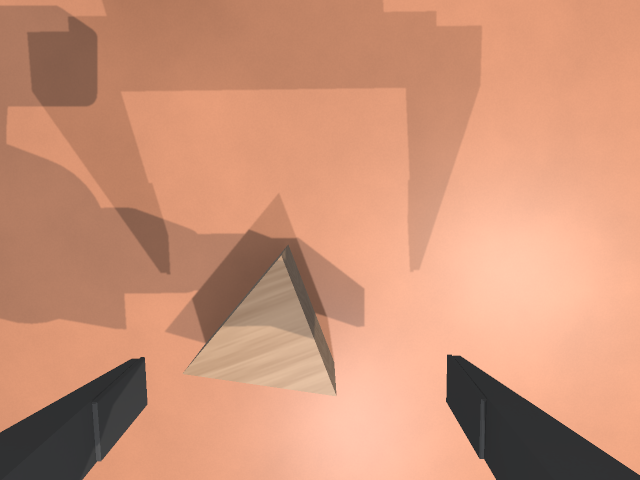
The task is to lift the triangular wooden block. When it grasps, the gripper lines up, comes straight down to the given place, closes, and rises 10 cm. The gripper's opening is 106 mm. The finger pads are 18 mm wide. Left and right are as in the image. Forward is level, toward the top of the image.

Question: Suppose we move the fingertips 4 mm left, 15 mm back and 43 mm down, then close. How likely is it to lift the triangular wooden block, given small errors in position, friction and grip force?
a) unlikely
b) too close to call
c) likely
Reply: c

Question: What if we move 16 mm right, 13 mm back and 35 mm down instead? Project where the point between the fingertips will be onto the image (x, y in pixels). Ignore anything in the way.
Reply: (338, 373)

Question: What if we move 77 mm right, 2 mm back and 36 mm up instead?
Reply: (569, 442)

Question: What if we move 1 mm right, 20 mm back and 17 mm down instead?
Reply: (300, 409)

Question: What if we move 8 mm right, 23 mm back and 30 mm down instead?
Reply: (320, 400)
